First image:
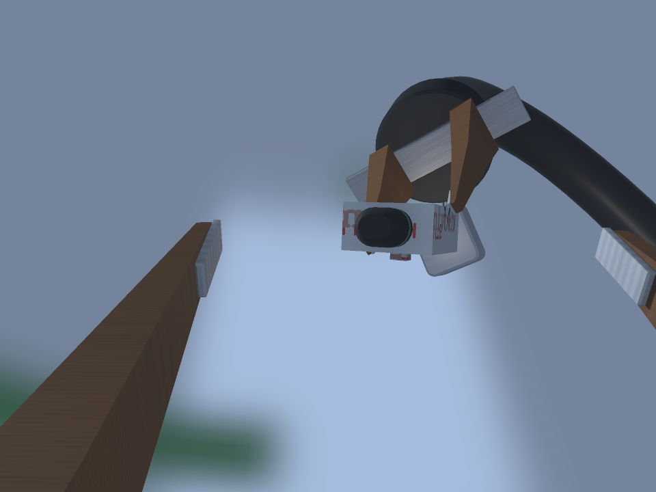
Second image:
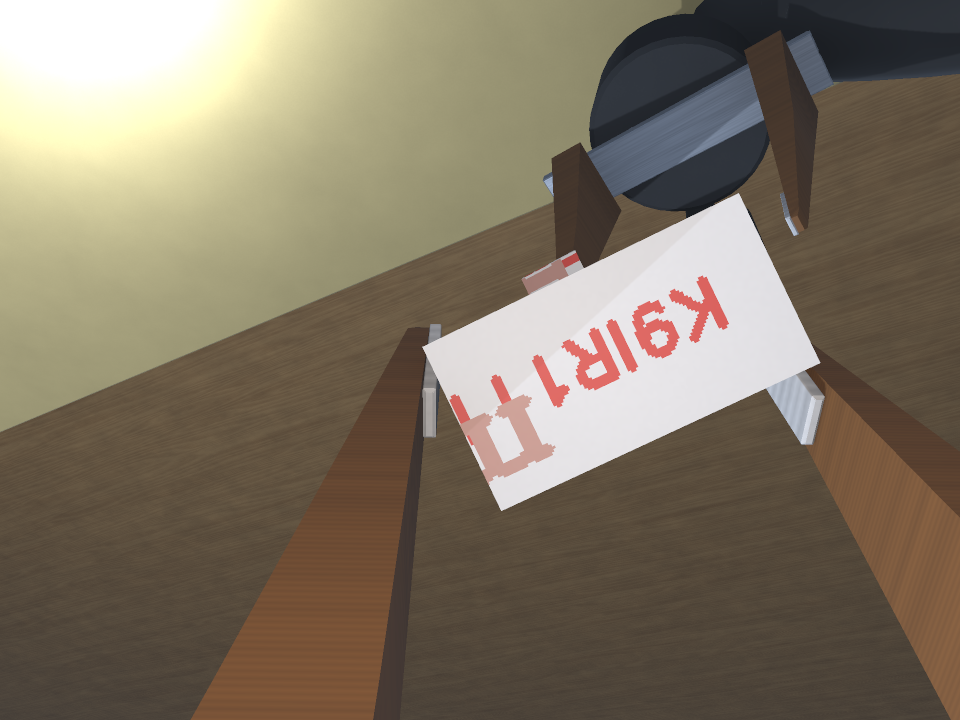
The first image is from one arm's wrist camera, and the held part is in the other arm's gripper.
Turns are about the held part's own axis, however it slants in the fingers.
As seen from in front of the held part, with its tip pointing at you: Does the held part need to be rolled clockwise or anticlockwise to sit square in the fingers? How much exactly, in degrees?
Anticlockwise, 27°

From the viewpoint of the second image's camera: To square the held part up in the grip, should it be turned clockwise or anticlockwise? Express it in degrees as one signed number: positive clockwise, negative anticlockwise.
27

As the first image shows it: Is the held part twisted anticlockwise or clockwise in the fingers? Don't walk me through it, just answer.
Clockwise
